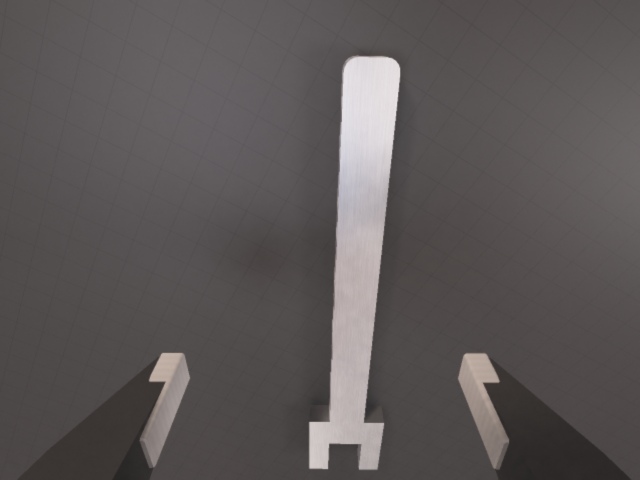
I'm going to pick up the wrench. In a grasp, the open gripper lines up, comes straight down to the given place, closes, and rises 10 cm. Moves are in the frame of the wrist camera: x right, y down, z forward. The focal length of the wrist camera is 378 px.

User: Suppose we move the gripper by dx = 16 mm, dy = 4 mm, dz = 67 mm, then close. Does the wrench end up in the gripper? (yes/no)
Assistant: yes

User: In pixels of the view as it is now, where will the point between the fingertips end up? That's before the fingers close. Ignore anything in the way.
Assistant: (352, 331)

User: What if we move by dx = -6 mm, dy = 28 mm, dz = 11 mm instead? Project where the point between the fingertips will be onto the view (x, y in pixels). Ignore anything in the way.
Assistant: (306, 429)

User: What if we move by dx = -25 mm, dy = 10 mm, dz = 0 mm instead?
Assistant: (254, 395)

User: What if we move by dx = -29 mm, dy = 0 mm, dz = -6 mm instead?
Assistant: (239, 372)

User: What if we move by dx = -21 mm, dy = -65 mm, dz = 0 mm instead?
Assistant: (266, 183)
